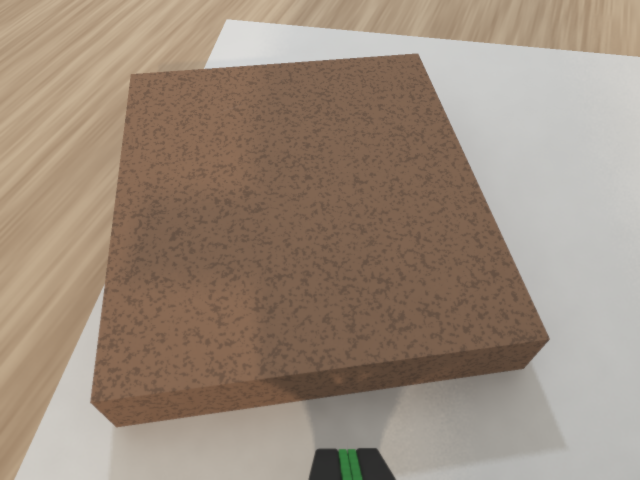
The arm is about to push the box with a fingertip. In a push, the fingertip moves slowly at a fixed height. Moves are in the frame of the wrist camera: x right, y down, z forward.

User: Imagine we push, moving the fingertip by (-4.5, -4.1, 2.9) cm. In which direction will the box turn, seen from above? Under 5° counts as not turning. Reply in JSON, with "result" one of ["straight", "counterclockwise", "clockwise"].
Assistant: {"result": "clockwise"}

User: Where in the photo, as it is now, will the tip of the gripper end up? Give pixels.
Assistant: (198, 303)

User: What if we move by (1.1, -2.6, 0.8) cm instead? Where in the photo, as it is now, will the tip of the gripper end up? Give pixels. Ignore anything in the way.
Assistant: (385, 366)

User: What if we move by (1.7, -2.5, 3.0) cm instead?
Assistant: (395, 351)

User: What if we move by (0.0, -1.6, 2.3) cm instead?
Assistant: (342, 385)
